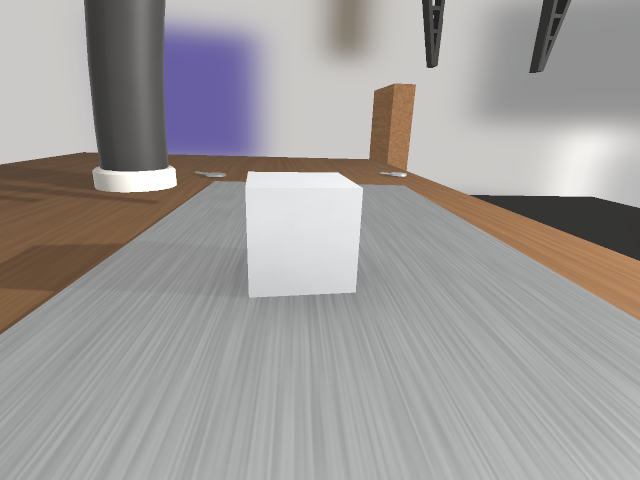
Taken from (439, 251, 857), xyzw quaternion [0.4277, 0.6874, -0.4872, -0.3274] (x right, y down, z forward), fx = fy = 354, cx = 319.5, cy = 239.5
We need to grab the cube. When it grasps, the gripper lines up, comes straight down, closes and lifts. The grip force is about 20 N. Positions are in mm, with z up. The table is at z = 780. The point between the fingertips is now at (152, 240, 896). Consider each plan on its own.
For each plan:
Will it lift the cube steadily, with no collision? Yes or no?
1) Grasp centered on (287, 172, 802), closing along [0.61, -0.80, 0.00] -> Yes
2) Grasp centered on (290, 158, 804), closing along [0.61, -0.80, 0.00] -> No
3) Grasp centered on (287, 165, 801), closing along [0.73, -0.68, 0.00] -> Yes
